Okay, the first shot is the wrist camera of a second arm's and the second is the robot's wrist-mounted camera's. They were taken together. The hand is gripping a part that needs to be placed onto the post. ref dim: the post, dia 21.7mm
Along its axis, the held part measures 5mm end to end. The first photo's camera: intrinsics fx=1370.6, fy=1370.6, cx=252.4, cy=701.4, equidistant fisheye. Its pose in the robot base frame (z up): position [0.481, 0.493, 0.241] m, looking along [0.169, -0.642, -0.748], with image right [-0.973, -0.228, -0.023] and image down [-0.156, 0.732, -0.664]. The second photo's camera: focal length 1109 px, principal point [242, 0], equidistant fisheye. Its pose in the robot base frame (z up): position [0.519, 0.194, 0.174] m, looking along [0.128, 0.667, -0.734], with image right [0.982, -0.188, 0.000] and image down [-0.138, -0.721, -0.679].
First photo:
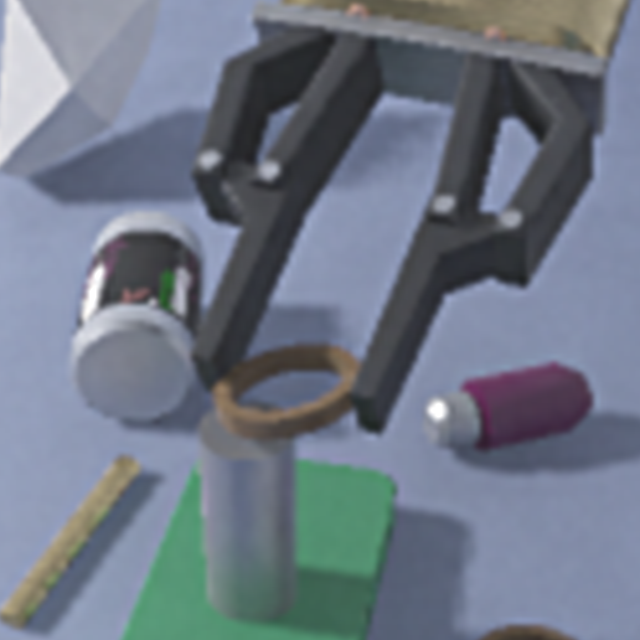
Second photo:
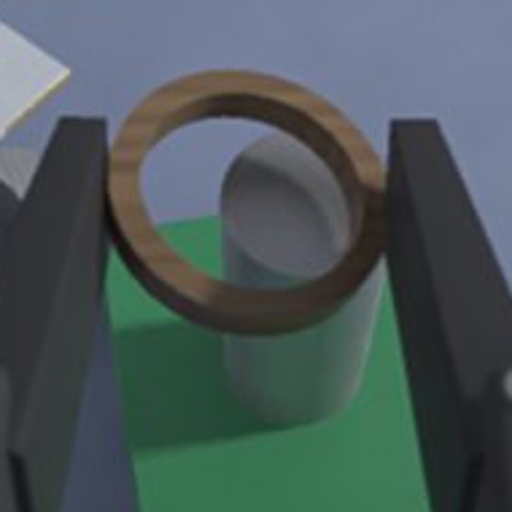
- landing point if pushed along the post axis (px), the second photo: [243, 237]

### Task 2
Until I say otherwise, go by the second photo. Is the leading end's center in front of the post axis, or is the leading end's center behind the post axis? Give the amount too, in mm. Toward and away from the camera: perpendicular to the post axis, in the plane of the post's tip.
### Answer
6 mm in front

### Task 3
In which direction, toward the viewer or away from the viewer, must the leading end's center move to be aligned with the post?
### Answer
away
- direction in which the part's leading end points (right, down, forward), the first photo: [0.23, 0.72, 0.65]
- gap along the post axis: 6 mm
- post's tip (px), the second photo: [310, 198]
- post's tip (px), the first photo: [247, 429]
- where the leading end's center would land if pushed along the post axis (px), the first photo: [291, 424]
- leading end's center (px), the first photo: [291, 400]
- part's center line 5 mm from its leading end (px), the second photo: [254, 186]

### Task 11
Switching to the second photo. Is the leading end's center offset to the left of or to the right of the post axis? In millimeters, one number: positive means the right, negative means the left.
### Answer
-8

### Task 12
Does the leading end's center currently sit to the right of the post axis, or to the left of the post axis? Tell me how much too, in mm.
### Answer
8 mm left
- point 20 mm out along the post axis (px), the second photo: [319, 96]
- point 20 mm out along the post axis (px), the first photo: [245, 353]
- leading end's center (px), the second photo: [243, 209]

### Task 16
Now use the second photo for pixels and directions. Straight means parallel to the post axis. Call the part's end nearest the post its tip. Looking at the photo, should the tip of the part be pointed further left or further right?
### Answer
It should be pointed further right.

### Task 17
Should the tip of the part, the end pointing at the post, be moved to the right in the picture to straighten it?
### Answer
Yes

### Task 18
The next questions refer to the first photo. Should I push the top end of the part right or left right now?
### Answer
Right

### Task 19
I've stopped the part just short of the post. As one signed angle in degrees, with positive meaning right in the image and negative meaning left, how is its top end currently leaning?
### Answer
-12°
